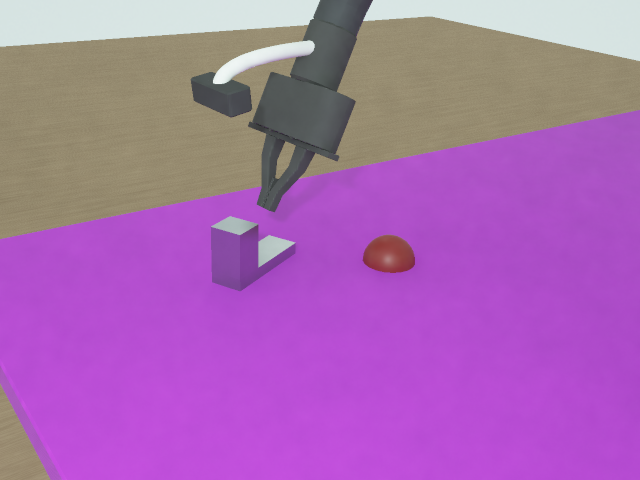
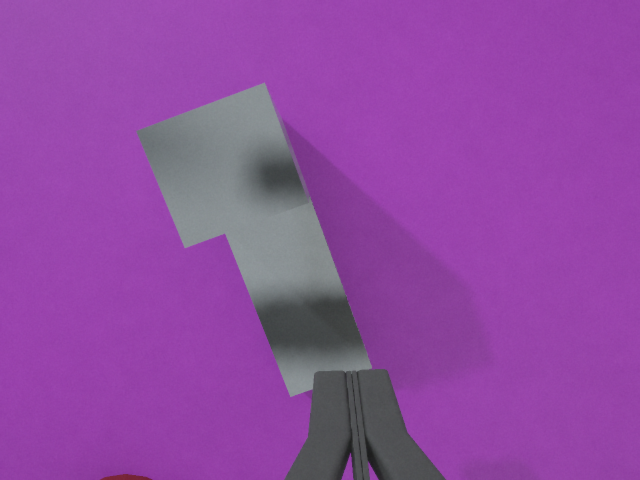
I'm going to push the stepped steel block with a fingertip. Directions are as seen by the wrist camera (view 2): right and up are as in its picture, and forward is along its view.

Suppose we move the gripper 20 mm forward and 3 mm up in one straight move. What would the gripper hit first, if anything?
Nothing

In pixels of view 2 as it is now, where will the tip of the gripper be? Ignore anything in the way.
[345, 353]

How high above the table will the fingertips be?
32 mm

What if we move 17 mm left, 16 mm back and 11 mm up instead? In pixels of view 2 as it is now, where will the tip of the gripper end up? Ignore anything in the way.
[287, 360]

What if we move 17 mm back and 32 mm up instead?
[355, 276]
